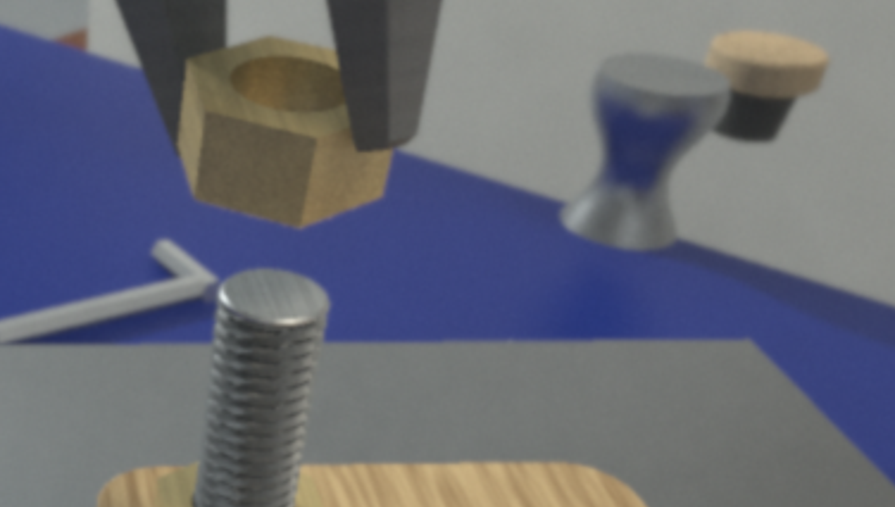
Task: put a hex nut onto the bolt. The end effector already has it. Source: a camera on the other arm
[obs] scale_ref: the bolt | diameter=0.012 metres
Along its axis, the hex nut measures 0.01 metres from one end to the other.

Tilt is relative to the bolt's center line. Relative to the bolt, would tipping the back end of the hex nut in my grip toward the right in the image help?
No
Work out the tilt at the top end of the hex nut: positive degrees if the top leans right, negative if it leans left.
+2°
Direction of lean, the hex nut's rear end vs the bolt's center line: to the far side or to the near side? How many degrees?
6° to the near side
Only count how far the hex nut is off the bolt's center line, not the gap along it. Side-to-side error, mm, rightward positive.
-1.5 mm
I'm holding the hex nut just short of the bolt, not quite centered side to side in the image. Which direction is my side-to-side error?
Leftward.
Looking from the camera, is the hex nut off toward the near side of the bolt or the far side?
Far side
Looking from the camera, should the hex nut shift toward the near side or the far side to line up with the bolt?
Near side
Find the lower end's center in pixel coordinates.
(276, 172)
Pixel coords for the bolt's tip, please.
(274, 293)
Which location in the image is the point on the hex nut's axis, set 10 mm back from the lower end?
(291, 85)
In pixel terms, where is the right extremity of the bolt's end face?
(328, 300)
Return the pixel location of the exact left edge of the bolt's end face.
(220, 286)
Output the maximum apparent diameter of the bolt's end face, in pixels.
109
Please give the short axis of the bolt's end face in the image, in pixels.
51
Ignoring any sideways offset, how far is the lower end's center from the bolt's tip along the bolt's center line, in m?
0.0124 m
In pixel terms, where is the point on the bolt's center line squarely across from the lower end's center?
(289, 187)
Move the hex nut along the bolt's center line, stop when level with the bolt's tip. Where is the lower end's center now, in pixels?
(262, 276)
